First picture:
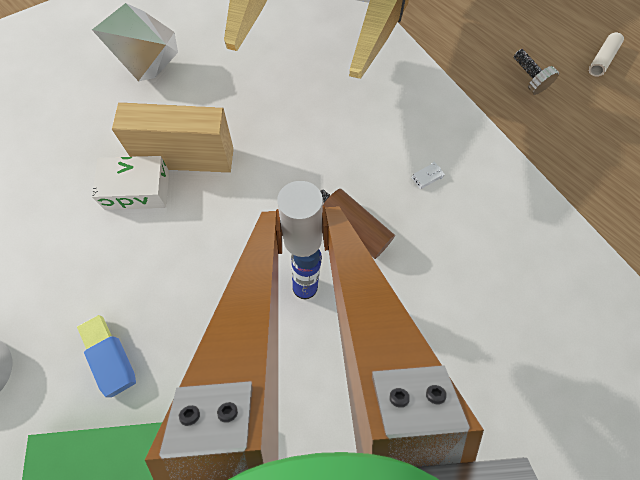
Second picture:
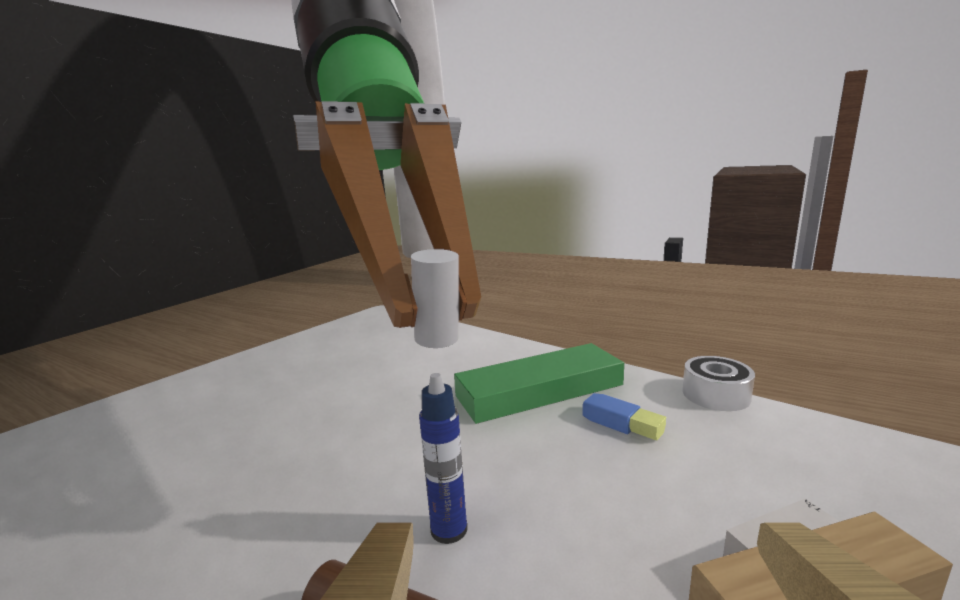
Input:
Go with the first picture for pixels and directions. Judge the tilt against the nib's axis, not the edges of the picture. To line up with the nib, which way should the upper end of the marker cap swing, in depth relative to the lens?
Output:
Toward the lens
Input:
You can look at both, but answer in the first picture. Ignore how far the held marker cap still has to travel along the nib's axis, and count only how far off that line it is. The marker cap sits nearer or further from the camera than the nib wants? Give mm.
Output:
Nearer, 3.1 mm.
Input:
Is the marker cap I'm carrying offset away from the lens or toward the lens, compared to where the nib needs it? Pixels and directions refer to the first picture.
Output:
It's offset toward the lens.
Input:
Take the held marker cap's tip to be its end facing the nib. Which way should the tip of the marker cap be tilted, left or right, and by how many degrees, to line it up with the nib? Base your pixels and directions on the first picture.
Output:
Left, 3 degrees
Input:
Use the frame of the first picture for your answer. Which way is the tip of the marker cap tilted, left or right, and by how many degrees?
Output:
Right, 3 degrees
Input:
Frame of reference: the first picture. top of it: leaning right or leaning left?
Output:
left
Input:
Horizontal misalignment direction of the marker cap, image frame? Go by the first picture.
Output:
left
